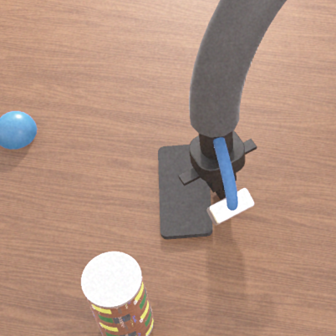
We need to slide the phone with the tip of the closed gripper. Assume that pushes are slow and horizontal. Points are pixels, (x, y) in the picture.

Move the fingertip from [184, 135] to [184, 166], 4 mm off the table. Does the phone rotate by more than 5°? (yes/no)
no
